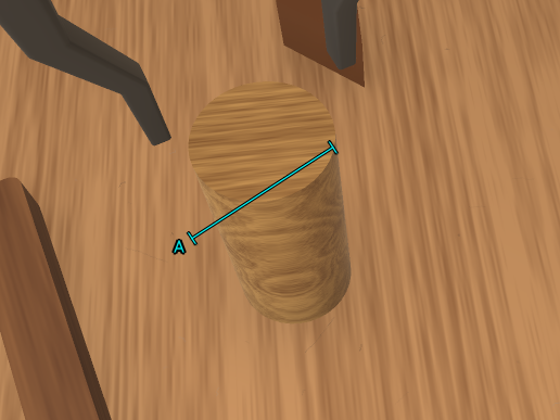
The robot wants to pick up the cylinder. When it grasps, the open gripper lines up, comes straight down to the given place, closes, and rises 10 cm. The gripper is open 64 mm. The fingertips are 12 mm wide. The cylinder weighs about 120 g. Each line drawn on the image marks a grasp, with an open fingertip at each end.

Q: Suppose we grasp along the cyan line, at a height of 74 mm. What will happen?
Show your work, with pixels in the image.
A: Open fingertips: (192, 238) and (332, 147)
Way in: clear.
The fingers overlap it by 30 mm from their tips.
Width at the pads: 50 mm
Once gripped, the pads press on it head-on.
Weight: about 120 g
Center of mass: (281, 215), 0 mm horizontally from the middle of where it's gripped
The pads can hold that.
Answer: It's held firmly, and lifts cleanly.
